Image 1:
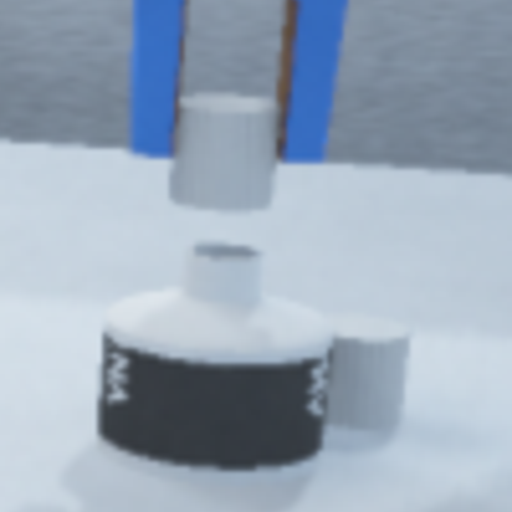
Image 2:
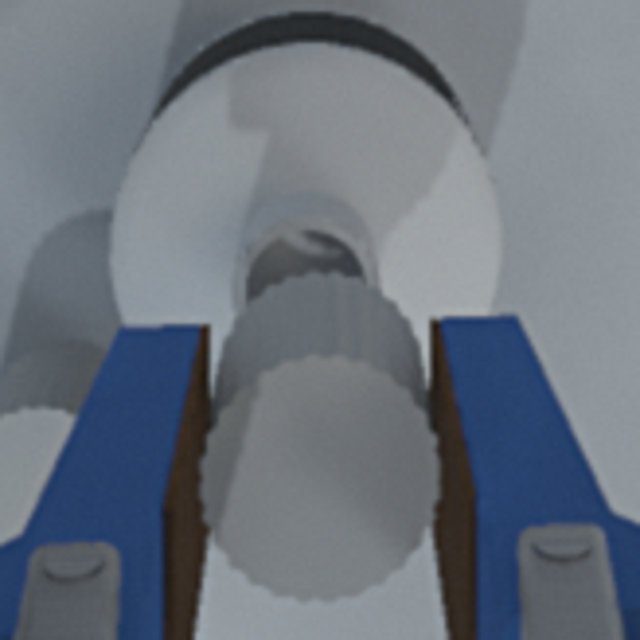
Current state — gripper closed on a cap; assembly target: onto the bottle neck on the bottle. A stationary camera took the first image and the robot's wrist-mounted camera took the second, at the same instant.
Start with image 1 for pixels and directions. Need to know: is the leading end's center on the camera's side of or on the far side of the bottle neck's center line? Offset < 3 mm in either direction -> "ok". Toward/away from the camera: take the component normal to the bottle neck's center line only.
Far side
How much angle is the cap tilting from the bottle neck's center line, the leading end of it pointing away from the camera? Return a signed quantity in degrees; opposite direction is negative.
0
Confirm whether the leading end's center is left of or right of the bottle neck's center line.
Left
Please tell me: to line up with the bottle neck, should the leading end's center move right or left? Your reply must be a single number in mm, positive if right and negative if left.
2.3
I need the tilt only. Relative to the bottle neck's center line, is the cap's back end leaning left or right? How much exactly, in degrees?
0°
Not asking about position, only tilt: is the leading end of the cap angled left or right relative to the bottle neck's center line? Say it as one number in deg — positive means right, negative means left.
0
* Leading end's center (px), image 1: [219, 200]
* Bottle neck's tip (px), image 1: [224, 251]
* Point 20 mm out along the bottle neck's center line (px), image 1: [231, 173]
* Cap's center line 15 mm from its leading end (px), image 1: [224, 142]
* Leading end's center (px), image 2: [320, 376]
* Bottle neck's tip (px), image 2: [306, 292]
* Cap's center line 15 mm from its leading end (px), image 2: [320, 435]
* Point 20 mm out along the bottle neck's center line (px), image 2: [304, 356]
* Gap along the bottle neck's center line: 11.6 mm
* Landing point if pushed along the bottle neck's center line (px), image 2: [320, 338]
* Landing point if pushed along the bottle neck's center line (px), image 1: [215, 245]
